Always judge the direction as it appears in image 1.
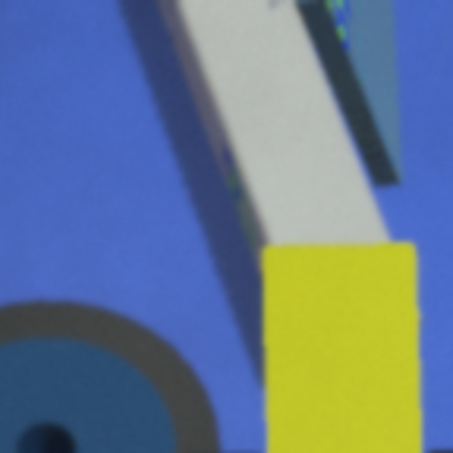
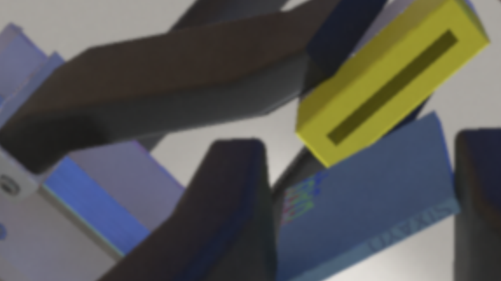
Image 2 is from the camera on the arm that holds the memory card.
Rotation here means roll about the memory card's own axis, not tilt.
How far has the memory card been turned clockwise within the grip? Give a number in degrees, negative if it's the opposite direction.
26.7
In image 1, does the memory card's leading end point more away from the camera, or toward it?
Toward
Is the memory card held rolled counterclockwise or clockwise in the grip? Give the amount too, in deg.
Clockwise, 26.7°
